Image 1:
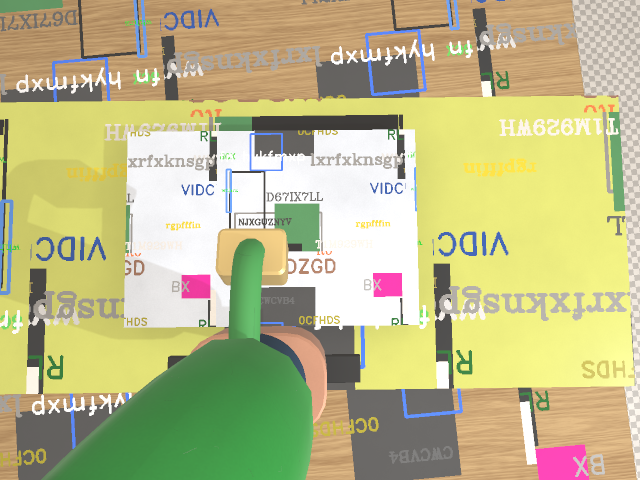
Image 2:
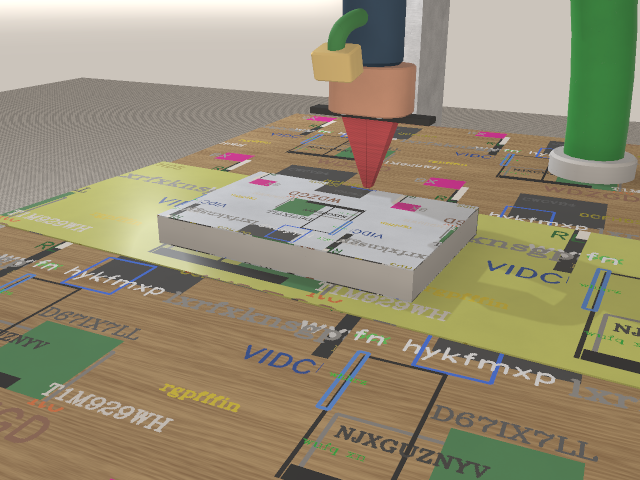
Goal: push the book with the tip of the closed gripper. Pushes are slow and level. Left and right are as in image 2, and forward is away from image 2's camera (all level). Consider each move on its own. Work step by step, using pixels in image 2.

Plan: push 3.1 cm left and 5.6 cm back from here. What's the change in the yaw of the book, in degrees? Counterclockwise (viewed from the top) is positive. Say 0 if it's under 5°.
Center of mass: [321, 224]
Path: [368, 187] to [335, 206]
Looking along the push, its line passes 0.1 cm right of the center of mass.
That leaves almost no lever to turn it.
Answer: 0

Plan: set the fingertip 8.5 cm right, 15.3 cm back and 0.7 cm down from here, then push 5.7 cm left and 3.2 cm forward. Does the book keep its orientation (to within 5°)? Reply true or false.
Center of mass: [321, 224]
Path: [501, 260] to [415, 243]
The line of the push goes through the center of mass.
That leaves almost no lever to turn it.
Answer: true

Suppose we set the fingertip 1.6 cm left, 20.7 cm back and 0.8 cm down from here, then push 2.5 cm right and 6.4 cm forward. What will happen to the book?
Center of mass: [321, 224]
Path: [365, 294] to [393, 255]
Looking along the push, its line passes 7.1 cm right of the center of mass.
Pushing on the right turns it counterclockwise.
Answer: It slides, and turns counterclockwise by about 15° (seen from above).

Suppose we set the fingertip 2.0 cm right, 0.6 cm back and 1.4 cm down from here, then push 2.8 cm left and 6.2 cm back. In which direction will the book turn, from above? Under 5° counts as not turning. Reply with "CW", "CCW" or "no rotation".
Center of mass: [321, 224]
Path: [389, 203] to [363, 226]
Looking along the push, its line passes 2.6 cm left of the center of mass.
Pushing on the left turns it clockwise.
Answer: CW

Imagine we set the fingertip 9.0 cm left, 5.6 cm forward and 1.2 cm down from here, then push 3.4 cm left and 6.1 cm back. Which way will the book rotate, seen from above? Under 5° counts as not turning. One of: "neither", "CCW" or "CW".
Center of mass: [321, 224]
Path: [274, 181] to [233, 200]
Looking along the push, its line passes 10.7 cm right of the center of mass.
Pushing on the right turns it counterclockwise.
Answer: CCW
